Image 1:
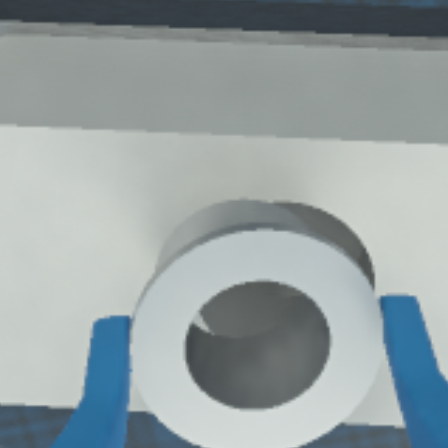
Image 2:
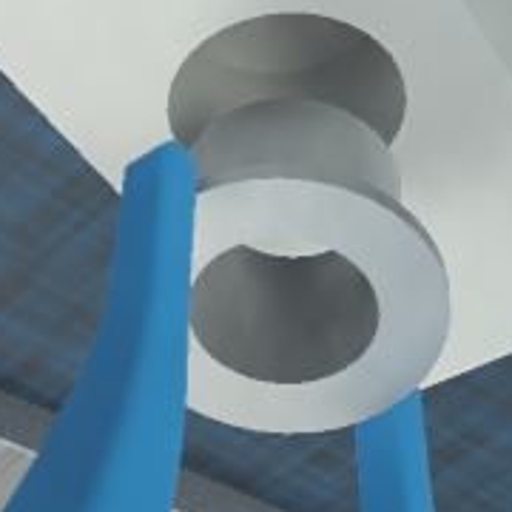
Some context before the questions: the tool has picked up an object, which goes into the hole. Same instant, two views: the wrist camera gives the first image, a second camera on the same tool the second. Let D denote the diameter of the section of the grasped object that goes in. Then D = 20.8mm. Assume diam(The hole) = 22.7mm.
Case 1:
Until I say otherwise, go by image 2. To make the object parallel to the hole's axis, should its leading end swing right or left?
left

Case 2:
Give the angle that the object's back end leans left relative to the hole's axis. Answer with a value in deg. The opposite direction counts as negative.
5

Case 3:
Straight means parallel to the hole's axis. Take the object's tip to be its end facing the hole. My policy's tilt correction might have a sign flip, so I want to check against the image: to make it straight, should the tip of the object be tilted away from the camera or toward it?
The tip should be tilted toward the camera.

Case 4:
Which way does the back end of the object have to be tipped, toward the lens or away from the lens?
Away from the lens

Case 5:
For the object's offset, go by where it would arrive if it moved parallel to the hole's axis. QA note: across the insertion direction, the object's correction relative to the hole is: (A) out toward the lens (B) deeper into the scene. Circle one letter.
A

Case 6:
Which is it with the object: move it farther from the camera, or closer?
Move it closer to the camera, 6.1 mm.
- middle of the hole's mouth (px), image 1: (283, 285)
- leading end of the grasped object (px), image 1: (239, 278)
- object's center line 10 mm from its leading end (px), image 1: (249, 316)
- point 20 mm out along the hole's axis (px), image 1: (280, 366)
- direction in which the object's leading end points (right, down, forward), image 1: [-0.08, -0.42, 0.90]
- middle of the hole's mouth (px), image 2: (286, 108)
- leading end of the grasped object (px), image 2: (290, 190)
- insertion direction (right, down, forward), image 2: [-0.04, -0.61, 0.79]
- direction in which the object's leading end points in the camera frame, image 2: [0.06, -0.51, 0.86]
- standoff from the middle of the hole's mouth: 4.8 mm
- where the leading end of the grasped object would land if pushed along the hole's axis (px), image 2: (287, 155)
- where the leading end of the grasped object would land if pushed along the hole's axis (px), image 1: (241, 261)
